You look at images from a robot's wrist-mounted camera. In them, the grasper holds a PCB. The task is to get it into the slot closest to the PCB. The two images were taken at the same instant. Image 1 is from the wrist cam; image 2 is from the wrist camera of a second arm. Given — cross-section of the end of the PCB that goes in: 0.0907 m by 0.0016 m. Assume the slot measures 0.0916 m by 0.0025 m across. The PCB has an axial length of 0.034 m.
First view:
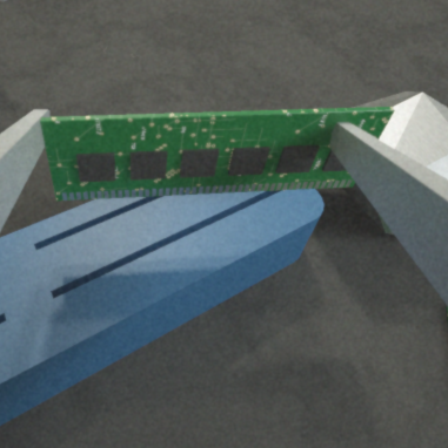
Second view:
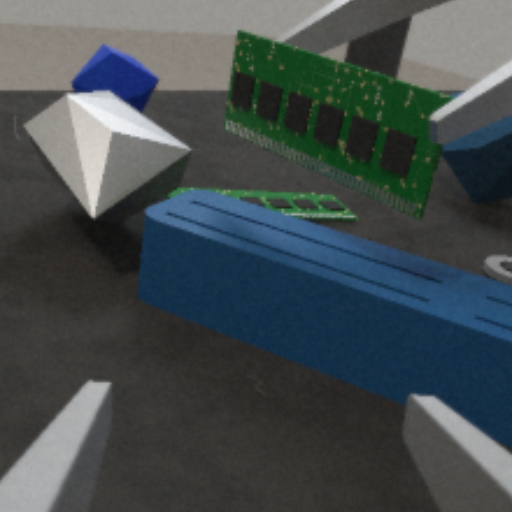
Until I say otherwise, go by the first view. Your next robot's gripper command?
Roll the PCB 23.3° counterclockwise, as seen from its top. Shift the PCB 5 mm left and 2 mm to the near side. Then slide it straight in.
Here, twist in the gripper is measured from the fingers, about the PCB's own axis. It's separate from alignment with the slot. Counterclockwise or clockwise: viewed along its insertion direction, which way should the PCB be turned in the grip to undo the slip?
It should be turned clockwise in the grip.
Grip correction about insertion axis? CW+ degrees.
+5.9°
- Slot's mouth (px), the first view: (184, 232)
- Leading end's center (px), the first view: (208, 192)
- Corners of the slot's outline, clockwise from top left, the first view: (55, 289), (284, 182), (289, 187), (57, 296)
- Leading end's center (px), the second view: (310, 168)
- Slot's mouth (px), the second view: (309, 239)
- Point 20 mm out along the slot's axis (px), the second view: (321, 181)
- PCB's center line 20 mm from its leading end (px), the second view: (324, 105)
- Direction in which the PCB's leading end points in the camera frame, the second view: [-0.14, 0.85, 0.51]
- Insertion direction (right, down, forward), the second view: [-0.13, 0.85, 0.51]
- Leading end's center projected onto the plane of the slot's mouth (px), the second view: (296, 233)
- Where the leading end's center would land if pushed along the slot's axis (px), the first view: (200, 231)
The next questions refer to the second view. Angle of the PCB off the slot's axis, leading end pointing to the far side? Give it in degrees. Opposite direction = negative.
0.0
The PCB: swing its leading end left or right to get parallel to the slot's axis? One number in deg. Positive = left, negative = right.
-0.1
